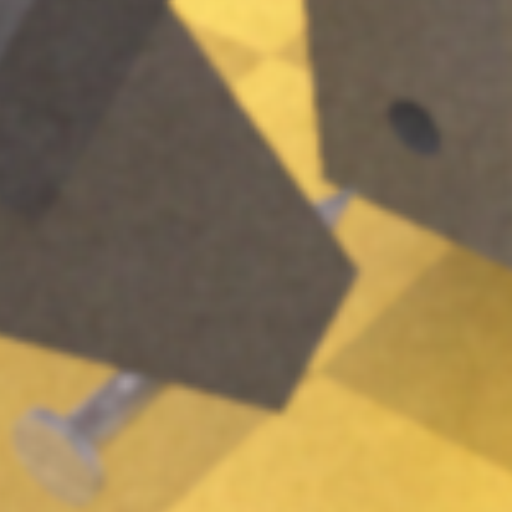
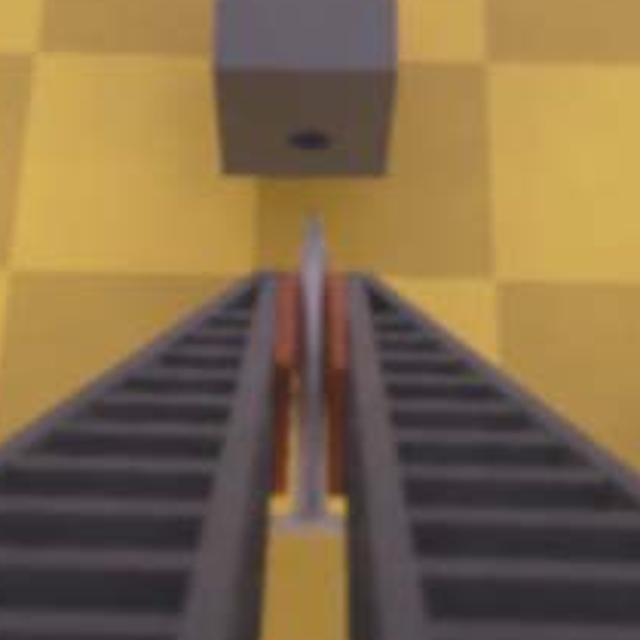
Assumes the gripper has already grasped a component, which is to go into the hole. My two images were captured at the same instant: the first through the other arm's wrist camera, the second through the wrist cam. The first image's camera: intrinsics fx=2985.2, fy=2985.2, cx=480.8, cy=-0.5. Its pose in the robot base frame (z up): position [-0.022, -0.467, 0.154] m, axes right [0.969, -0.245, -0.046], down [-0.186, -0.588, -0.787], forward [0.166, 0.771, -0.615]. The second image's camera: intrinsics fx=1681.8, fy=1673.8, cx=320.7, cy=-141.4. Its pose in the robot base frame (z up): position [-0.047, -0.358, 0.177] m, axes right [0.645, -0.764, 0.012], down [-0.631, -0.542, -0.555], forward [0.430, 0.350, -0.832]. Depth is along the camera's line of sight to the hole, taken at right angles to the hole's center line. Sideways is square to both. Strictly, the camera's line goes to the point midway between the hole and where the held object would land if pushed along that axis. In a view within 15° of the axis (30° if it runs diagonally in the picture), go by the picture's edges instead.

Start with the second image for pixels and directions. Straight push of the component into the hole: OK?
Yes. It's lined up and straight, so guide it straight in.
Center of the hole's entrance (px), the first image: [414, 127]
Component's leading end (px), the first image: [352, 190]
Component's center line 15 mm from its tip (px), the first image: [207, 321]
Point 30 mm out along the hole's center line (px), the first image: [123, 390]
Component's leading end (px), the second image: [313, 211]
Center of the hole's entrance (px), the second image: [309, 140]
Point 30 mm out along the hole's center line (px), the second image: [305, 449]
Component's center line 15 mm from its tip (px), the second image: [311, 365]
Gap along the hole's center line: 7.4 mm
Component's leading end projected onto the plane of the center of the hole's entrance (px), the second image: [314, 140]
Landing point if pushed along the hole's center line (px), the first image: [419, 129]
